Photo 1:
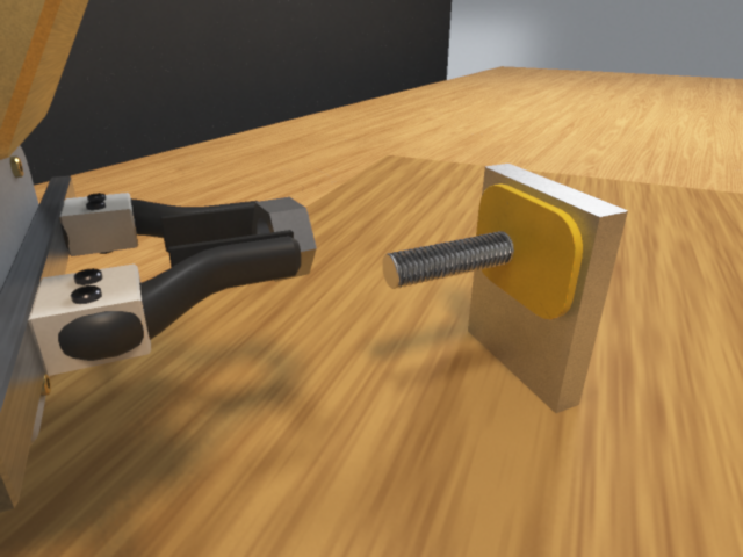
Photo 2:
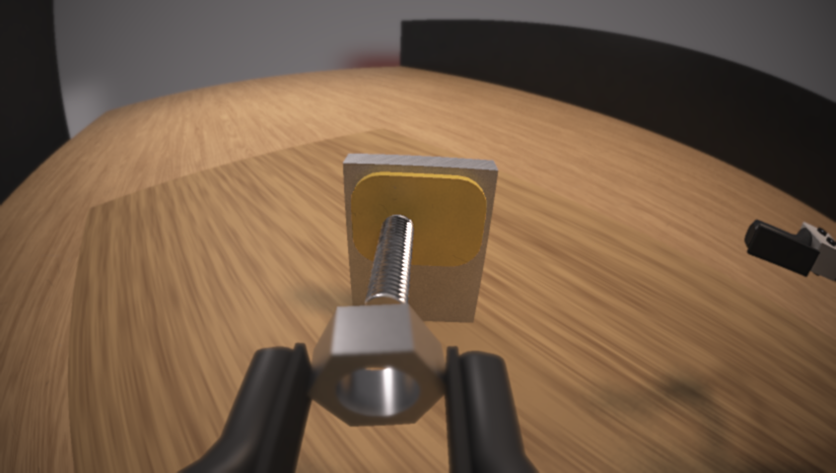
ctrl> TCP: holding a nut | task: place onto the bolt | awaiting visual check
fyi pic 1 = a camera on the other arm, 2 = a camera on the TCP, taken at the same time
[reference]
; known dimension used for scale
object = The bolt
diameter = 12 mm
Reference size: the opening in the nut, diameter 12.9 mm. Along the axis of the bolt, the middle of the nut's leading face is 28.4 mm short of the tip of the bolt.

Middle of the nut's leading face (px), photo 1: [300, 235]
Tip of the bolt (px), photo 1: [389, 271]
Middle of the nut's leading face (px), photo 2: [376, 346]
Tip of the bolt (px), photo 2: [385, 312]
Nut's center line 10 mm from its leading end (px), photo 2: [377, 392]
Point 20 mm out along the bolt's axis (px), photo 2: [376, 372]
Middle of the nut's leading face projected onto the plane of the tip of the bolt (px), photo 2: [391, 255]
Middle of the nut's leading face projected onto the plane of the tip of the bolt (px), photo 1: [392, 219]

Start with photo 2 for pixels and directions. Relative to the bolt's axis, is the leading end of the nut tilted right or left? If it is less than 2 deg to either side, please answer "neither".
Left

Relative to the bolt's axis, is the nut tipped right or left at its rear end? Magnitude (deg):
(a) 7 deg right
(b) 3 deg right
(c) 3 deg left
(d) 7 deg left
a

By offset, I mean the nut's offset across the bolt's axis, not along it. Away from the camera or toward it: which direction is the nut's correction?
Away from the camera.

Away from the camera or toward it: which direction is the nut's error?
Toward the camera.

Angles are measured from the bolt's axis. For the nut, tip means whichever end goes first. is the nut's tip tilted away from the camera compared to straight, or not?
yes

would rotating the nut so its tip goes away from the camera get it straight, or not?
no

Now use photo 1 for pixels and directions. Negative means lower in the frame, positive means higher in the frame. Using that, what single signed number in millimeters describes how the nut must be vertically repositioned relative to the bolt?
-15.5 mm

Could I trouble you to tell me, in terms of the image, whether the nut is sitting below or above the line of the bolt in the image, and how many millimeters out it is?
Above, 15.5 mm

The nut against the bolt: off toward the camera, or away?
toward the camera
